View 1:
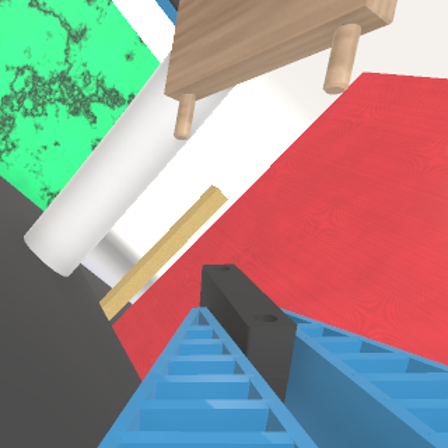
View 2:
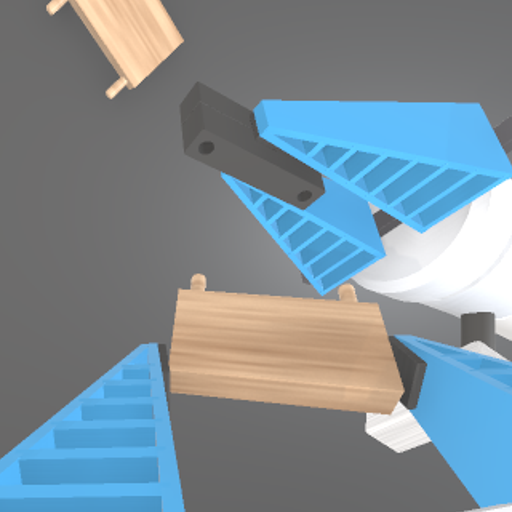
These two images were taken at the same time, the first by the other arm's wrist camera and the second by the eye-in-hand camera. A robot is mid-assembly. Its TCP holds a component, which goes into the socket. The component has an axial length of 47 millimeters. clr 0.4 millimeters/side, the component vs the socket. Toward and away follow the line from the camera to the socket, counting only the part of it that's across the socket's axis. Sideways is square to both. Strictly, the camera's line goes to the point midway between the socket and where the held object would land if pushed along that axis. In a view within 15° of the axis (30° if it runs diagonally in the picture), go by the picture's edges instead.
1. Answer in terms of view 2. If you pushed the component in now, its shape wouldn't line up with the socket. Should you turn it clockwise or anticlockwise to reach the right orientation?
Turn it clockwise.

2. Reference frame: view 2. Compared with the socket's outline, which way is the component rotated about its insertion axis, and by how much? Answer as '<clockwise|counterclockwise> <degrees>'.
counterclockwise 32

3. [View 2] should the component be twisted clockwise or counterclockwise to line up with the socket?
clockwise

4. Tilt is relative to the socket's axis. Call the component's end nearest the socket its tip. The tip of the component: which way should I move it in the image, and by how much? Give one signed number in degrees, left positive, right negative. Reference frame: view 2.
3°

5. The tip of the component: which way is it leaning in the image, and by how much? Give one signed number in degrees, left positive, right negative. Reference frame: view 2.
-3°

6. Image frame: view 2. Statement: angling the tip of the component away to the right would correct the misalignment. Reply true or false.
false

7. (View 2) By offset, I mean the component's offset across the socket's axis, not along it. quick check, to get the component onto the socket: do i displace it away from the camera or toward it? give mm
toward the camera, 3 mm

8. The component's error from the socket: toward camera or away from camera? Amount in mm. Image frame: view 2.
Away from camera, 3 mm.

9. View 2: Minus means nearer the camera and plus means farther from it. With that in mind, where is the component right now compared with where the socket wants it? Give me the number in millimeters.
+3 mm

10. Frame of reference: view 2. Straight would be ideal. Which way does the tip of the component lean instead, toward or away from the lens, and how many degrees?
Away from the lens, 20°

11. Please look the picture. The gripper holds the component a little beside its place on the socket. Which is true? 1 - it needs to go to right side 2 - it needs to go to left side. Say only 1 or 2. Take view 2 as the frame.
1
